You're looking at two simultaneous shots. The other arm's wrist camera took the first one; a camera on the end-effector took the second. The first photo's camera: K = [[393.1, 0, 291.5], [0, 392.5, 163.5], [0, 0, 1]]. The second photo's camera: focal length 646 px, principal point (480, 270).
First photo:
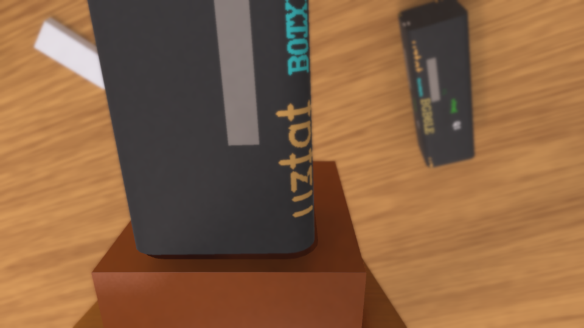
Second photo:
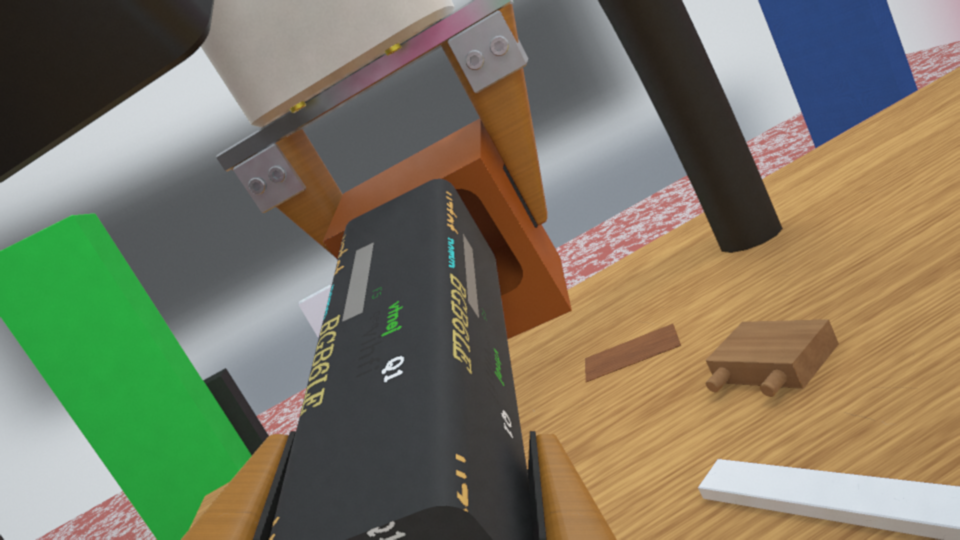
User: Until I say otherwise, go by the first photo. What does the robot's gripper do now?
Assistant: Swing the held square peg's rear end 3.0° towards the camera, pivoting on its tip. Twist it 2.5° counterclockwise, as seen from its rear end. Move the held square peg 10 mm away from the camera. Then slide it straight in.

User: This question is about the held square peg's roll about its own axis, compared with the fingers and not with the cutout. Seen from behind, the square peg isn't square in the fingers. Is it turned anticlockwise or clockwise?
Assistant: anticlockwise

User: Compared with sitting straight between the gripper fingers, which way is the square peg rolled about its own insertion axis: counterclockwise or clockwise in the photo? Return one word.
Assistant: counterclockwise
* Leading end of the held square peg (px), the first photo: (236, 211)
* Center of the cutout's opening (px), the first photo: (237, 212)
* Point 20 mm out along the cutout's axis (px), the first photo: (233, 137)
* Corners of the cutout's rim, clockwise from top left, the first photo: (180, 180), (311, 180), (320, 259), (131, 259)
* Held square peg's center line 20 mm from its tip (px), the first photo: (227, 123)
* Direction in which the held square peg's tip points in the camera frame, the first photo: [0.04, 0.94, 0.33]
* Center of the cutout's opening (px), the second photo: (444, 261)
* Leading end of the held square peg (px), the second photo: (421, 247)
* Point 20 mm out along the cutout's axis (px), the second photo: (441, 297)
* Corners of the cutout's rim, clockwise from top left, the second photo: (354, 239), (468, 180), (531, 281), (424, 331)
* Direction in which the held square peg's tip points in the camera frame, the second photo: [-0.06, -0.53, 0.84]
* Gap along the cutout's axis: 6 mm
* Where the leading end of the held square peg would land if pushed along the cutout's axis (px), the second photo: (423, 237)
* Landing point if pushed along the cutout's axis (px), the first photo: (237, 234)

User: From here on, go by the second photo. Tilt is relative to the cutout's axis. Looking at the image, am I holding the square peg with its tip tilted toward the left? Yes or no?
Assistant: Yes

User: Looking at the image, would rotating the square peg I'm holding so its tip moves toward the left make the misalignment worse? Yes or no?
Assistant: Yes
